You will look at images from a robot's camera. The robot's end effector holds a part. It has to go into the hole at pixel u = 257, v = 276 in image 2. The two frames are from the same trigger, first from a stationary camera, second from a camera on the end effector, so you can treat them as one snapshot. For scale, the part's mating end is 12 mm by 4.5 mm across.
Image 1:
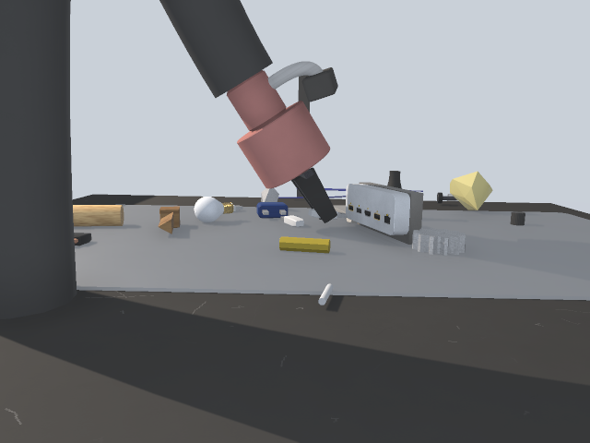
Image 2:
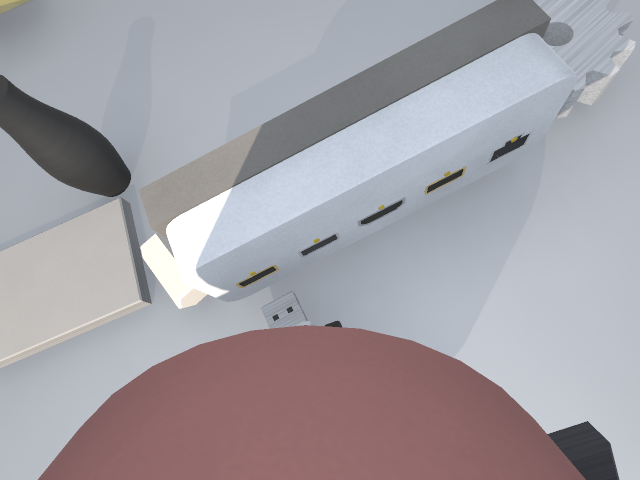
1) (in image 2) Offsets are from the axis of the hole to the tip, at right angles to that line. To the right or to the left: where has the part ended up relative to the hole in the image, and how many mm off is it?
To the right, 3.1 mm
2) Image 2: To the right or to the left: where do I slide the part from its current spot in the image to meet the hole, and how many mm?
To the left, 3.1 mm
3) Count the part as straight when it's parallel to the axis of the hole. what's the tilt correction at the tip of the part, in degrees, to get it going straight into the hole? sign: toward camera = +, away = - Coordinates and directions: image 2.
+6°
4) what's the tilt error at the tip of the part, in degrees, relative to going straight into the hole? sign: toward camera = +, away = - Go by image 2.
-6°
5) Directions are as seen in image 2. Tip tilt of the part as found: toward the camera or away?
As found, the tip is tilted 6° away from the camera.
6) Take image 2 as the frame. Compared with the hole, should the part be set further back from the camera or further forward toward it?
Further forward
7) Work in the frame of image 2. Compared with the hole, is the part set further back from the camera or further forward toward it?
Further back
